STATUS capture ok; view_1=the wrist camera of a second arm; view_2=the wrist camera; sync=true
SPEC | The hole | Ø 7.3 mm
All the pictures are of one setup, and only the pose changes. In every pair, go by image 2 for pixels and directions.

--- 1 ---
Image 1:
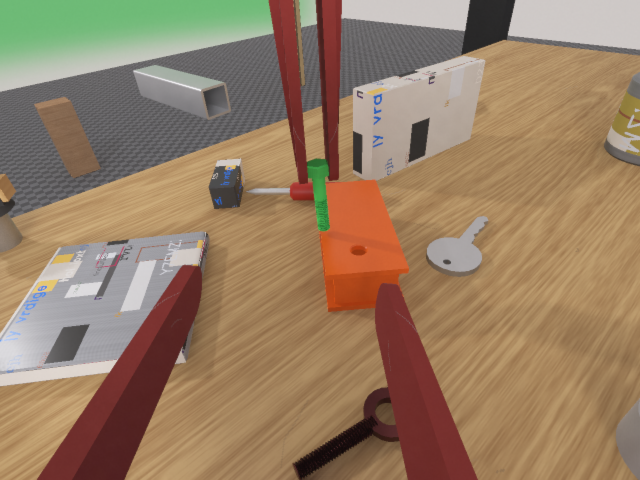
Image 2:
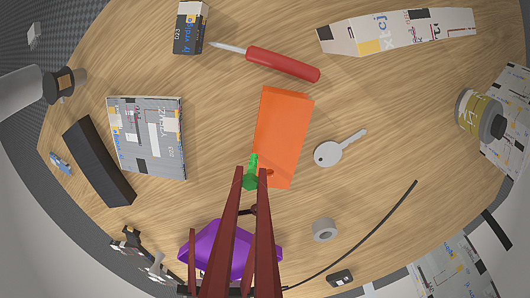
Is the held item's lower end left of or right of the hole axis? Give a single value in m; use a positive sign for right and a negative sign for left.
-0.0121
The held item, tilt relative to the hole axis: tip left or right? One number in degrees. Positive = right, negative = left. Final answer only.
2
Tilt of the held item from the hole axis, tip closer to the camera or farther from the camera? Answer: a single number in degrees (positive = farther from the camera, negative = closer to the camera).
2
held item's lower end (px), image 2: (254, 156)
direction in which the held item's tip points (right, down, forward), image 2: [0.03, -0.46, 0.89]

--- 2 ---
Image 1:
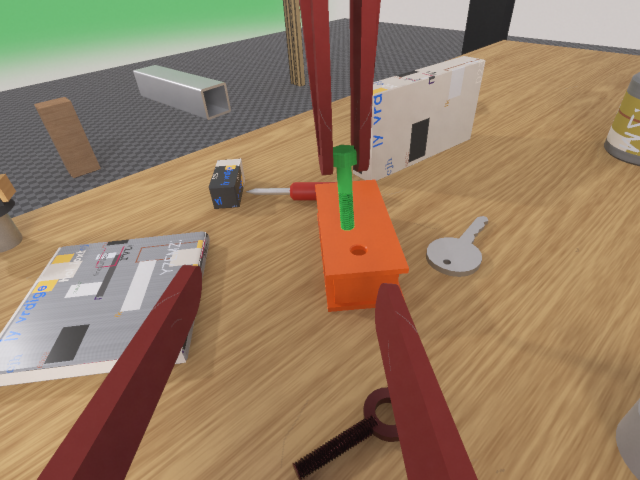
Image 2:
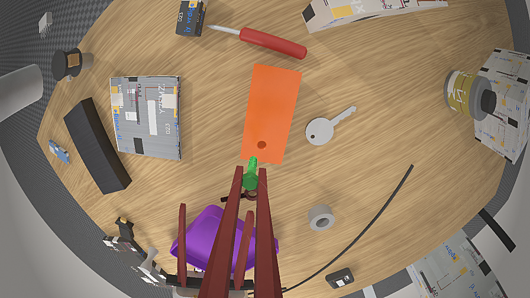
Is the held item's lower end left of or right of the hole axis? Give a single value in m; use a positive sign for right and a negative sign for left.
-0.0061
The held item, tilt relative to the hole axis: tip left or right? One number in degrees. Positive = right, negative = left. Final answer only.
2
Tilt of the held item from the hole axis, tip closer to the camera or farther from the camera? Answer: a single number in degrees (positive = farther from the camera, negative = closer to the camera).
4
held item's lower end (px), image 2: (253, 159)
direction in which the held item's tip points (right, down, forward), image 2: [0.01, -0.36, 0.93]

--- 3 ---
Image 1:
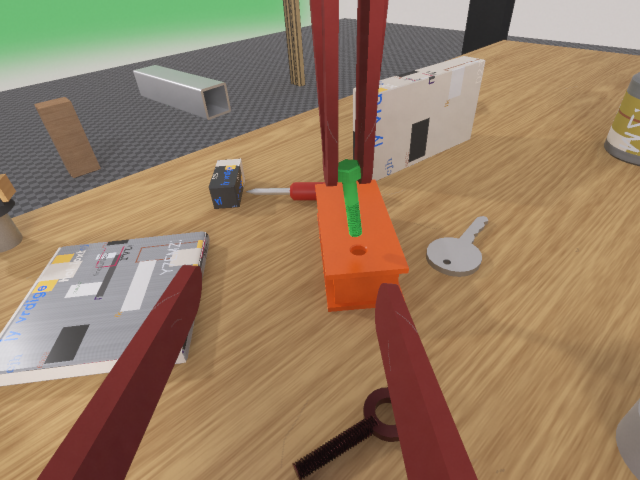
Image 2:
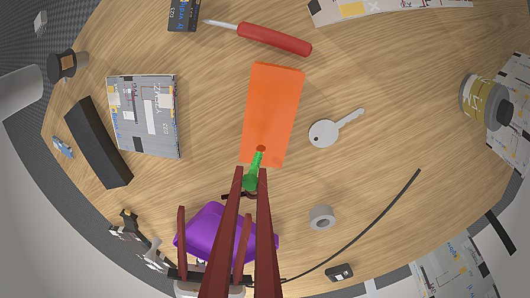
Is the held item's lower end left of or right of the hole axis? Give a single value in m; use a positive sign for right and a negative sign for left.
-0.0013
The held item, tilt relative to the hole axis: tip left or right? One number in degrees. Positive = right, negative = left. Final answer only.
6
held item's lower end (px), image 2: (258, 154)
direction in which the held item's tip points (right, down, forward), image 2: [0.14, -0.50, 0.85]

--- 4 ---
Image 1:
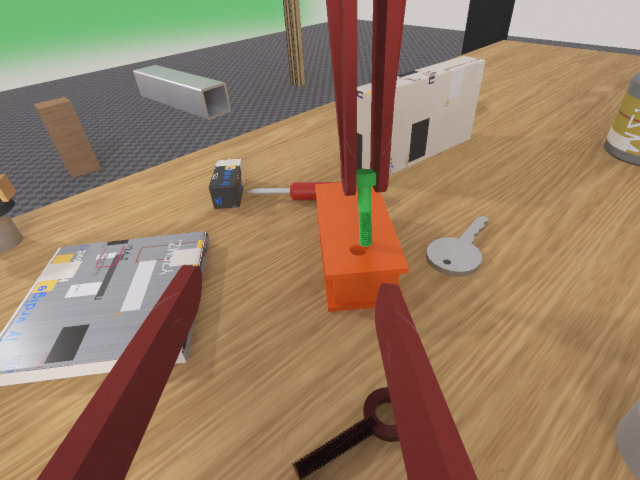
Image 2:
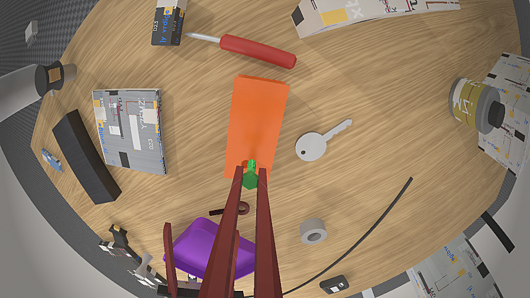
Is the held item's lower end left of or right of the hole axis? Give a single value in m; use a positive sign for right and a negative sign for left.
0.0040
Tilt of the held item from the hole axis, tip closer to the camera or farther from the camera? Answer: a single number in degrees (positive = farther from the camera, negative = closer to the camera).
12
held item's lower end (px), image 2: (251, 162)
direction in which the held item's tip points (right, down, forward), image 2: [-0.03, -0.27, 0.96]

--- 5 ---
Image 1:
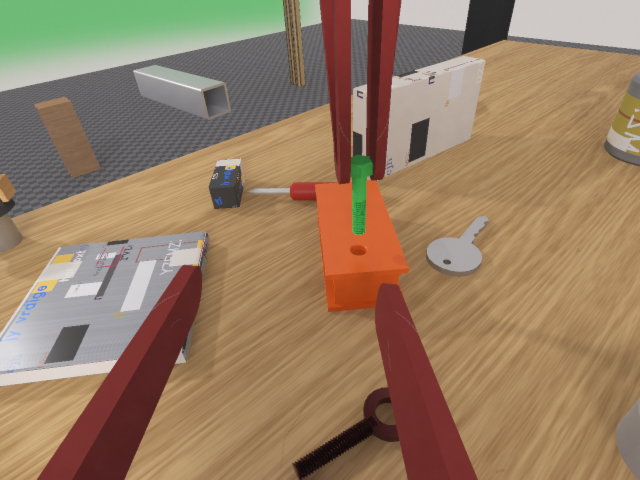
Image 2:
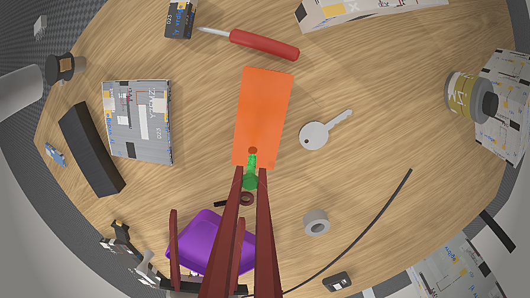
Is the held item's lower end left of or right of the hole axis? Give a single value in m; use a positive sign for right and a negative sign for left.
0.0000
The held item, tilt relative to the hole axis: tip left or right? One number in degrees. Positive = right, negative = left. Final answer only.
0
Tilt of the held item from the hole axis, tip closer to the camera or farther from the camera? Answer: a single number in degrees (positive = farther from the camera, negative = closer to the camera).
0
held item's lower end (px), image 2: (252, 157)
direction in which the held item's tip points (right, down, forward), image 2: [-0.01, -0.43, 0.90]

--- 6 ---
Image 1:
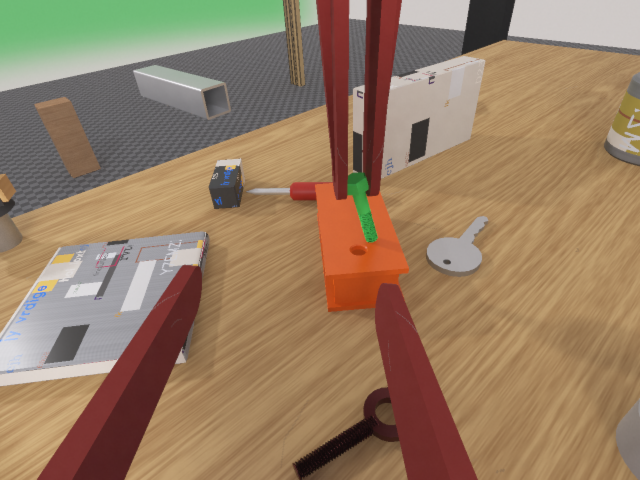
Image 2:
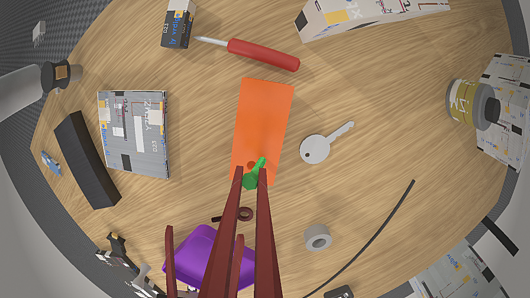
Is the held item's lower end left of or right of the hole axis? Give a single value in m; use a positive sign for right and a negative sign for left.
0.0079
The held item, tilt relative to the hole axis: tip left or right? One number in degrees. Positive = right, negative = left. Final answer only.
14
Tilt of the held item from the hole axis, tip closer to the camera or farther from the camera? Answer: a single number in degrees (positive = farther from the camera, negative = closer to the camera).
0
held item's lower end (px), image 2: (262, 160)
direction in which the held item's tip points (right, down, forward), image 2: [0.22, -0.35, 0.91]
